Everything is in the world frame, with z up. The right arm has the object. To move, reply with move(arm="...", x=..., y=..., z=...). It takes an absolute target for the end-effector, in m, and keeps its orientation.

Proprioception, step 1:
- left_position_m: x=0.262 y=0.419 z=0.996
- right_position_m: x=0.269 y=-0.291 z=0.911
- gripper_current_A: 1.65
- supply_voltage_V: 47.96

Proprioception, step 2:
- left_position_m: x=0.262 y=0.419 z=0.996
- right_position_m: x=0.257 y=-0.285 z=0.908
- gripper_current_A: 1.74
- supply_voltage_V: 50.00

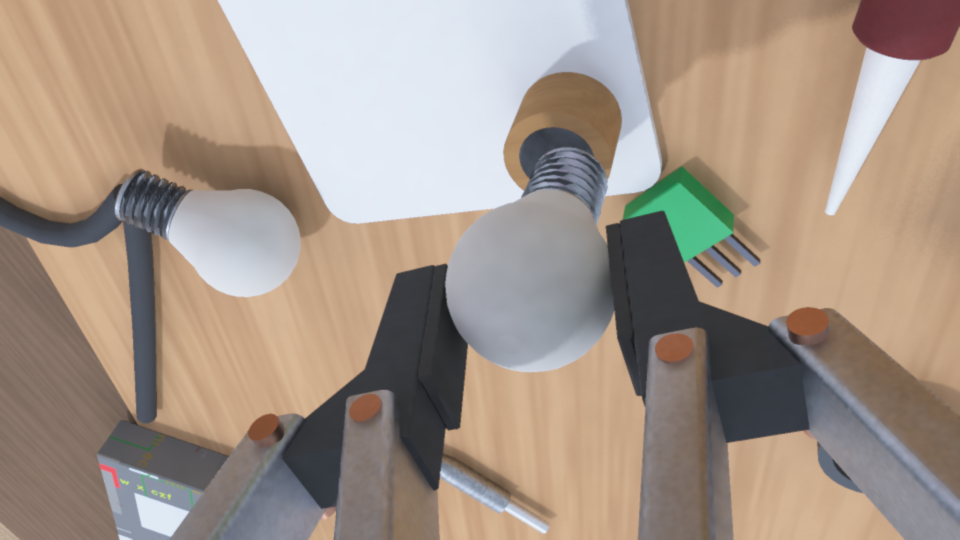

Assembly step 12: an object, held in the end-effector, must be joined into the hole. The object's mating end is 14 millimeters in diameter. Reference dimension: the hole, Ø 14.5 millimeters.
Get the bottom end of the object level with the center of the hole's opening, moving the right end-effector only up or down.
move(arm="right", x=0.257, y=-0.285, z=0.901)

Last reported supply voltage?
50.00 V

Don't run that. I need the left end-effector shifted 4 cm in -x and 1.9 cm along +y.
move(arm="left", x=0.222, y=0.438, z=0.996)
